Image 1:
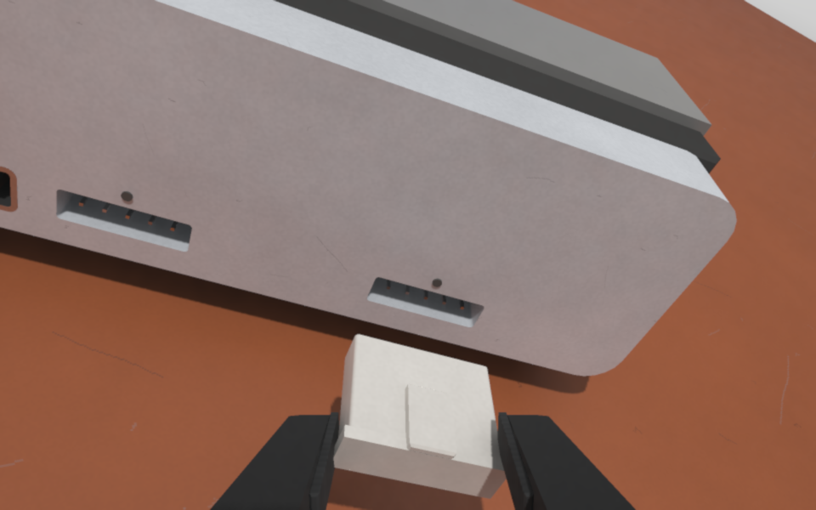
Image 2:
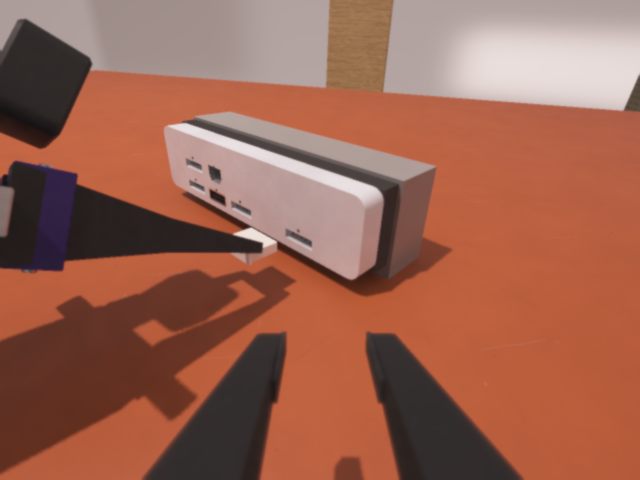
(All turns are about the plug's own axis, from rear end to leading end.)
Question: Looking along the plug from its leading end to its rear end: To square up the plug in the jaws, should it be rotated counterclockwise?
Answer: no
